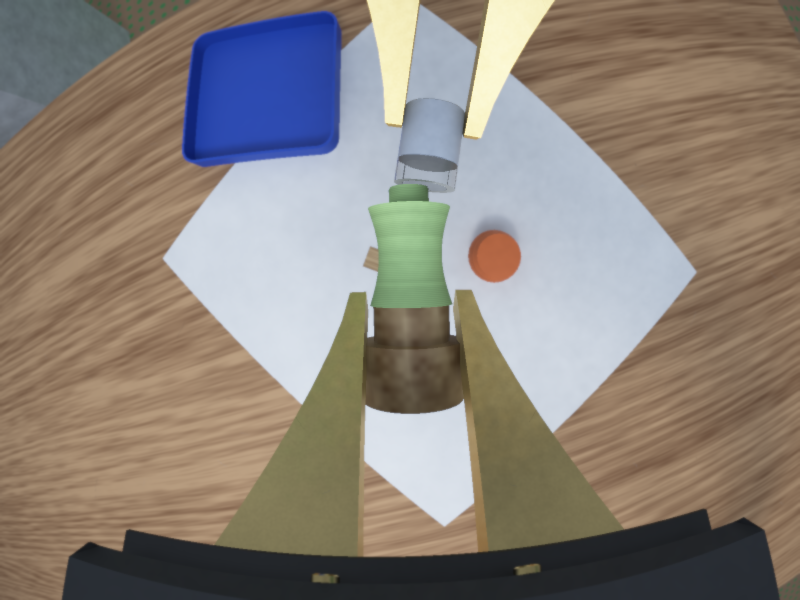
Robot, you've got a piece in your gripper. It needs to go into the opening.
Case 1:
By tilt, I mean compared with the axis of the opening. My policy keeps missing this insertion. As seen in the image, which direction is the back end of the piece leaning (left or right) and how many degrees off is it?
Right, 10 degrees

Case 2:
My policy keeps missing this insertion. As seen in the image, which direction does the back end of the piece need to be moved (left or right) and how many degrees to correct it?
Left, 10 degrees

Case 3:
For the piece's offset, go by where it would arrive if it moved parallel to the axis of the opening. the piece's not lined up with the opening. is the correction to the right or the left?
to the right
